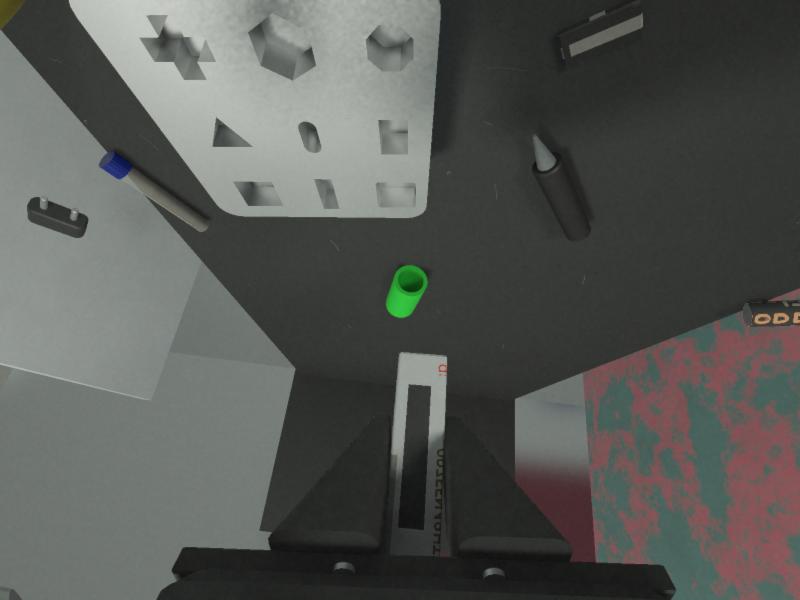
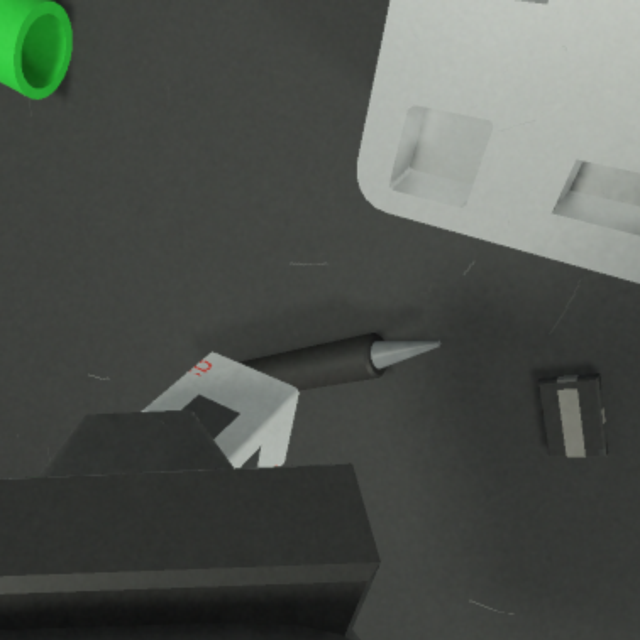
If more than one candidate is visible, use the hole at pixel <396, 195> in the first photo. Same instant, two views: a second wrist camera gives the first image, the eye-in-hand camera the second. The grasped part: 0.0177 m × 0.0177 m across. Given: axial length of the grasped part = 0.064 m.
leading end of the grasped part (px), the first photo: (422, 359)
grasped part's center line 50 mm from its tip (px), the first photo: (413, 504)
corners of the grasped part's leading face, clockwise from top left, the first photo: (401, 352), (445, 355), (441, 365), (401, 362)
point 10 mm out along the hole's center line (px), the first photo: (395, 213)
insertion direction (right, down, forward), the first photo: [0.03, -0.92, 0.39]
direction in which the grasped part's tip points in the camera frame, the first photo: [0.08, -0.92, 0.38]
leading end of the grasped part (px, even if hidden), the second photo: (249, 407)
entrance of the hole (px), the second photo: (437, 157)
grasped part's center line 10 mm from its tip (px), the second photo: (218, 437)
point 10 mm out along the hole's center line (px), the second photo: (418, 176)
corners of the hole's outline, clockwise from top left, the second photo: (408, 103), (495, 121), (464, 209), (387, 189)
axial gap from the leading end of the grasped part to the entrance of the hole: 80 mm
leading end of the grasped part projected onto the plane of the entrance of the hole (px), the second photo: (432, 216)
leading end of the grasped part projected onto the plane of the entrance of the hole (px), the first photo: (422, 192)
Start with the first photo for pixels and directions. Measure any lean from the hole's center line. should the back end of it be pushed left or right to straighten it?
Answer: right
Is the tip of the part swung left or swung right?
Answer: It's swung right.
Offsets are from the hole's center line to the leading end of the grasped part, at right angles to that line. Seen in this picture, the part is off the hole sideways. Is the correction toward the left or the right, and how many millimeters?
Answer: Toward the left, 13 mm
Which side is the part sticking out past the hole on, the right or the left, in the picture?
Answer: right
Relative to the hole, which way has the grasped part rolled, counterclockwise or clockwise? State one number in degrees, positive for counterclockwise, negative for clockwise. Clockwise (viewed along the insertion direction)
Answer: 0
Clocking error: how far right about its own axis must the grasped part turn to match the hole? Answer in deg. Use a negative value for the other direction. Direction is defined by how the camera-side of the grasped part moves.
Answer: 0
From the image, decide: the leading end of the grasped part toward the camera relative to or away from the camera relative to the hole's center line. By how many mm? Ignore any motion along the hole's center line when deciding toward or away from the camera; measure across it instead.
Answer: toward, 3 mm
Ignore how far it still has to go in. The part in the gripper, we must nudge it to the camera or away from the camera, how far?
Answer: Away from the camera, 3 mm.
